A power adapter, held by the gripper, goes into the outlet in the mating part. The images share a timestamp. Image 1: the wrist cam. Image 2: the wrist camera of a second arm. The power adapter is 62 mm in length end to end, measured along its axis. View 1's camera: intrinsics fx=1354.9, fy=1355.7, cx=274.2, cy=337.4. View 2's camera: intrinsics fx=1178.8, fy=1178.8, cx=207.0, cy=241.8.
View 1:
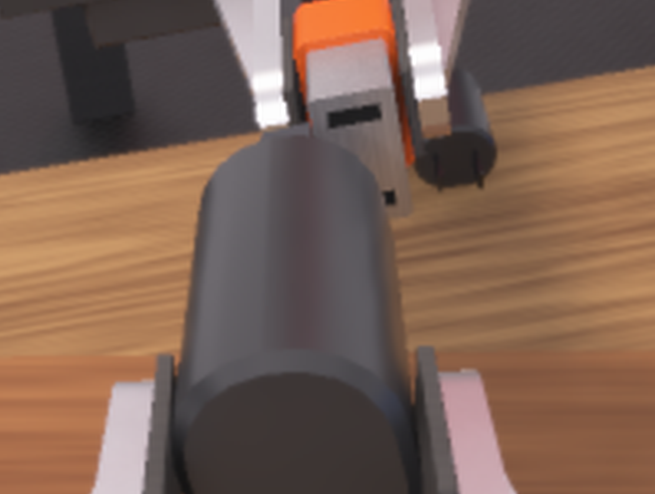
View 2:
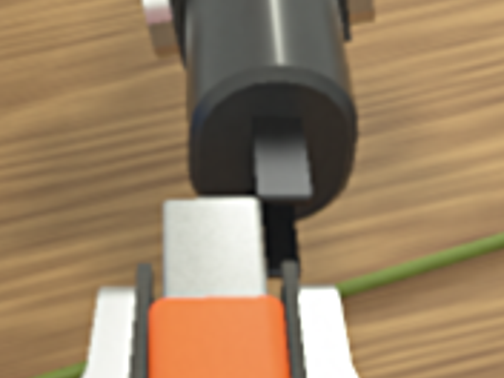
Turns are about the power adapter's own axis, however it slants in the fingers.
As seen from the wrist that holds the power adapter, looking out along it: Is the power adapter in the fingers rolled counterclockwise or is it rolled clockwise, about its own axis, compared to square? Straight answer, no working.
Counterclockwise
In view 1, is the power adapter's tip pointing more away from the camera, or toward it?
Away
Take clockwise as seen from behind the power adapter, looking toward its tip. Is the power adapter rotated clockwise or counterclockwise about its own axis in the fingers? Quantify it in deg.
Counterclockwise, 12 deg
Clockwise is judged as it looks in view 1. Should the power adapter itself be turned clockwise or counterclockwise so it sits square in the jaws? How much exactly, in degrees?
Clockwise, 12 deg
